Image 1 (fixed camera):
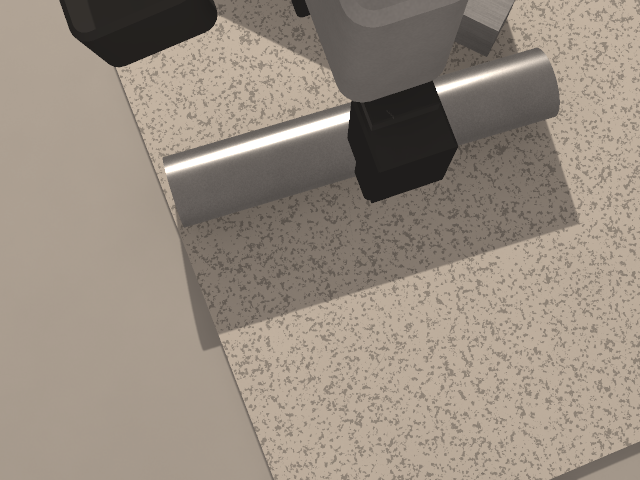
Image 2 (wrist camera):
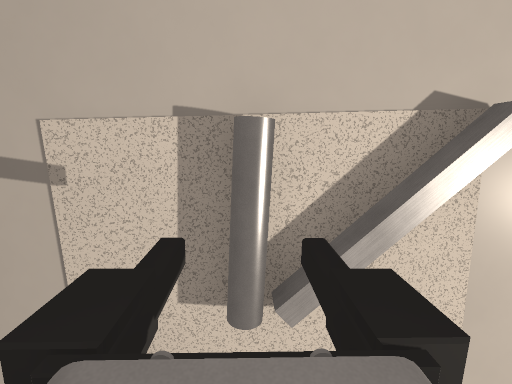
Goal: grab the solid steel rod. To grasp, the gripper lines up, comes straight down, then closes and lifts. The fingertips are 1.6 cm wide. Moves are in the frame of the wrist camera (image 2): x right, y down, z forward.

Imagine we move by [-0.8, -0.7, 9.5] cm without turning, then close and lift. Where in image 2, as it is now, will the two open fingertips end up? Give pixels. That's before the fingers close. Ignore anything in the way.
[205, 219] and [274, 220]

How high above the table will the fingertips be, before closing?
1.1 cm

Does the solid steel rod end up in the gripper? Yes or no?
Yes
